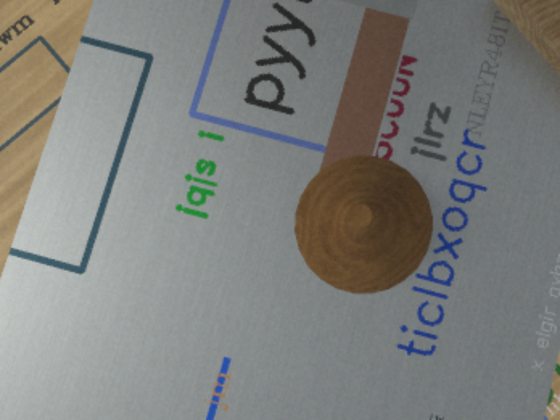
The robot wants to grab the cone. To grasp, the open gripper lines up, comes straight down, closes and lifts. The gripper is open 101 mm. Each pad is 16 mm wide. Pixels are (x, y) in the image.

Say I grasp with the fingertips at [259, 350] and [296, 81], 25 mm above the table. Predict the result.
The fingers miss it, and close on air.
